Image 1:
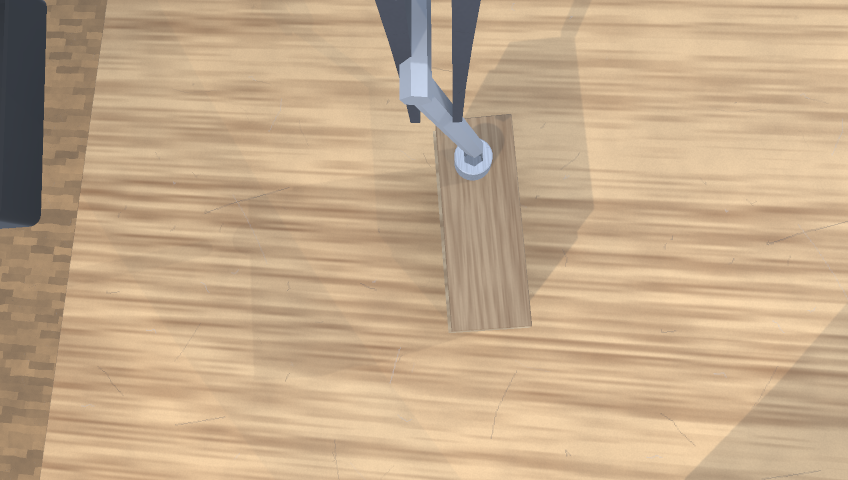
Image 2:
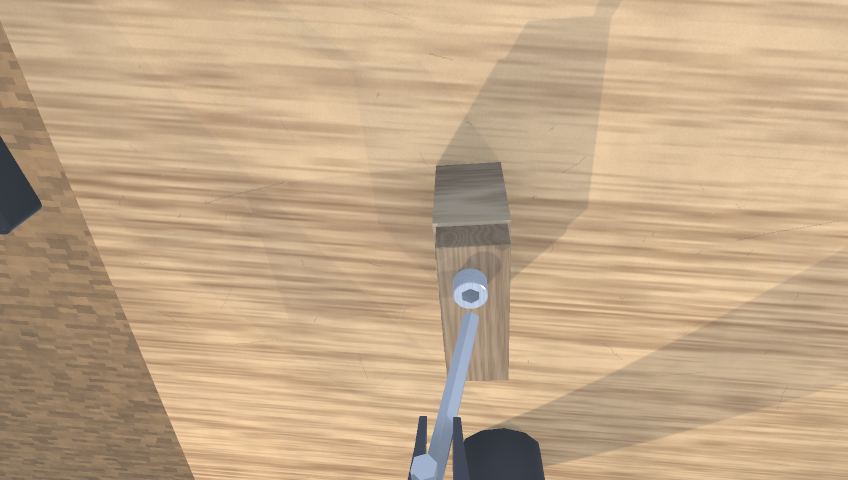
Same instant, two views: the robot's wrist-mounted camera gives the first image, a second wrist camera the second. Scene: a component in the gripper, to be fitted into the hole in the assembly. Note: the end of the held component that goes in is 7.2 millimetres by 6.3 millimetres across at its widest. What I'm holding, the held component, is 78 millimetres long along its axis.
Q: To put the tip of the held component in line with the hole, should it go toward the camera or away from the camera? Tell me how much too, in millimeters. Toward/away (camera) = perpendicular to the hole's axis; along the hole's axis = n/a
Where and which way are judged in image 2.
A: toward, 0.7 mm
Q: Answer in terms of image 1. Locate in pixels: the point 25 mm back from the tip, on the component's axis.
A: [460, 133]
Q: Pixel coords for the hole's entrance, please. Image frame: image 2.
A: [470, 296]
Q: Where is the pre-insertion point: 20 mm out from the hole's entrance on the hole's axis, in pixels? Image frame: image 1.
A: [475, 139]
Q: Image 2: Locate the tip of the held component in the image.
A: [471, 317]
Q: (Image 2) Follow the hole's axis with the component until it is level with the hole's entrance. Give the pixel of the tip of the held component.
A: [470, 297]
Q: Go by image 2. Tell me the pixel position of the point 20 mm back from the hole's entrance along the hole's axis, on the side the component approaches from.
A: [472, 330]
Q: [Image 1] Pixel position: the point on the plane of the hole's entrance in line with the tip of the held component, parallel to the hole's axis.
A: [473, 157]
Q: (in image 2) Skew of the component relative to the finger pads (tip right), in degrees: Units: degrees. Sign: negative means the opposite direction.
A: 12.2
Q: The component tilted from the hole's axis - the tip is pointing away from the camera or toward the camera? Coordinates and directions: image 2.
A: toward
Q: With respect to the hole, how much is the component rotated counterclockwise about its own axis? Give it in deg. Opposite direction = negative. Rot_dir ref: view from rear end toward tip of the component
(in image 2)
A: -4.7
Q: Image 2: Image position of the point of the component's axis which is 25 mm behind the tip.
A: [459, 368]
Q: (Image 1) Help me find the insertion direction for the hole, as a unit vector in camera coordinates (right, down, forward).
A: [0.07, 0.11, 0.99]
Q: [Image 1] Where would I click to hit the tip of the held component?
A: [474, 148]
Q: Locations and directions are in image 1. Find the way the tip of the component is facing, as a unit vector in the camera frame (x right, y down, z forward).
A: [0.28, 0.00, 0.96]
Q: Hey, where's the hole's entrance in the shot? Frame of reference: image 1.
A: [473, 155]
